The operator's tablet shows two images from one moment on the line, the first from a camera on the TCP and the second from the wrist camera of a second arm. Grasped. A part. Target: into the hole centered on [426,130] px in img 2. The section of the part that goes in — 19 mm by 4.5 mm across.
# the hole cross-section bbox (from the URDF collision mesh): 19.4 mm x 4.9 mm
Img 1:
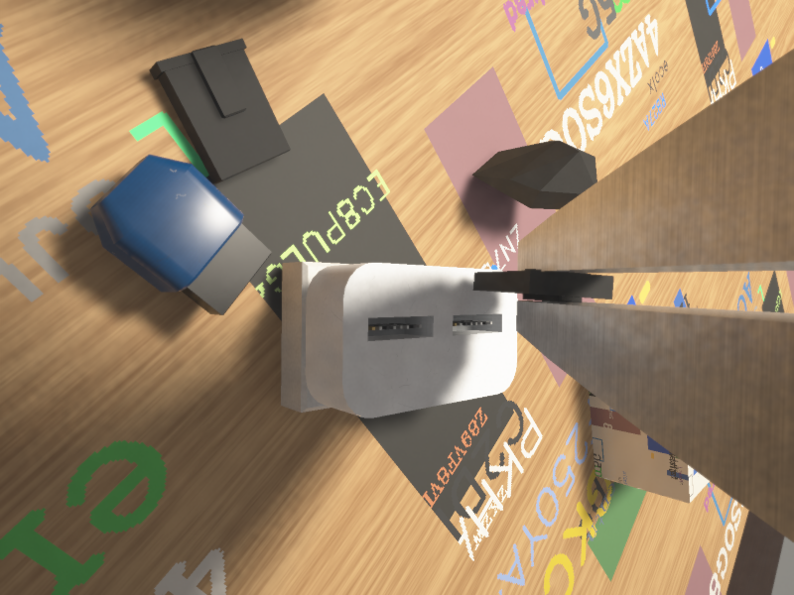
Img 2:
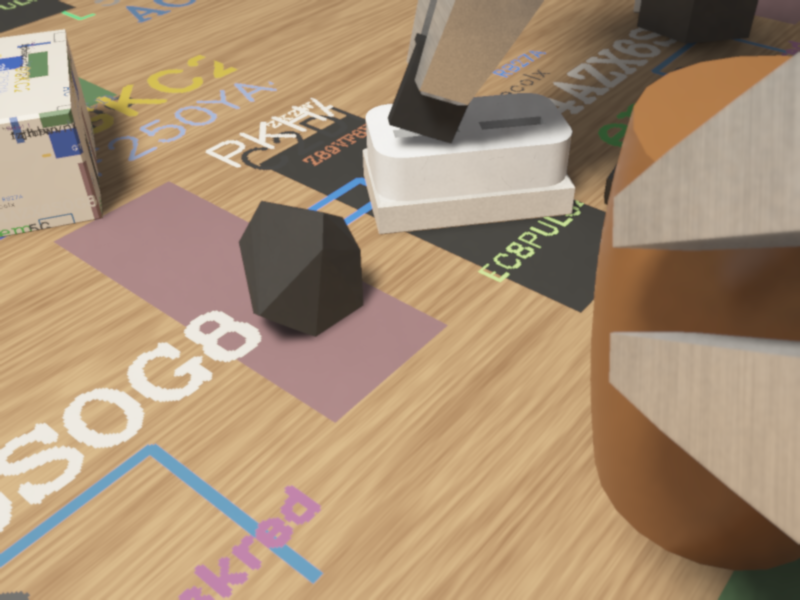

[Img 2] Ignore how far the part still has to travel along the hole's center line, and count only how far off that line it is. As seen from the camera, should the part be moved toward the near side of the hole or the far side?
far
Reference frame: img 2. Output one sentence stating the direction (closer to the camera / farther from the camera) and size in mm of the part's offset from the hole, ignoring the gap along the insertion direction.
The part is 11 mm closer to the camera.
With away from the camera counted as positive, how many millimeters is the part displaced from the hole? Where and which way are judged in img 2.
-11 mm
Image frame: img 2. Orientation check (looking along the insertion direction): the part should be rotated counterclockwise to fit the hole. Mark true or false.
True
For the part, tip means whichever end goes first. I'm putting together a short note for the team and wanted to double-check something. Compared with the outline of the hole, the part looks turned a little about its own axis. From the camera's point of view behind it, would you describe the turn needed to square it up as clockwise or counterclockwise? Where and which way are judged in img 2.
Counterclockwise
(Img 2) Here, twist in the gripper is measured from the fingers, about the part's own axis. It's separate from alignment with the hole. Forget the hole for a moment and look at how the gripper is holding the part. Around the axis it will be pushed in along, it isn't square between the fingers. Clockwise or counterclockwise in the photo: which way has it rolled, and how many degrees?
clockwise, 2.8 degrees
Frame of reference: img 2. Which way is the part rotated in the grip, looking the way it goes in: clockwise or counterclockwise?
clockwise
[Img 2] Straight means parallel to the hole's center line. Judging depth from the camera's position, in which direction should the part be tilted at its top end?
Toward the camera's position
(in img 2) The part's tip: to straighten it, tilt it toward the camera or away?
Away, by 5.6°.
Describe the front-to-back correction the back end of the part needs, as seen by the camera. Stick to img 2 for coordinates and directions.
Leaning toward the camera
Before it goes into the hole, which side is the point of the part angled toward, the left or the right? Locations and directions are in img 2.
It's angled toward the left.
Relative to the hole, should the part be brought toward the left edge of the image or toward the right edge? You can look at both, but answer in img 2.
It should be brought toward the right edge.
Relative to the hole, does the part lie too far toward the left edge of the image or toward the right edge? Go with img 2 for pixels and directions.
It lies too far toward the left edge.
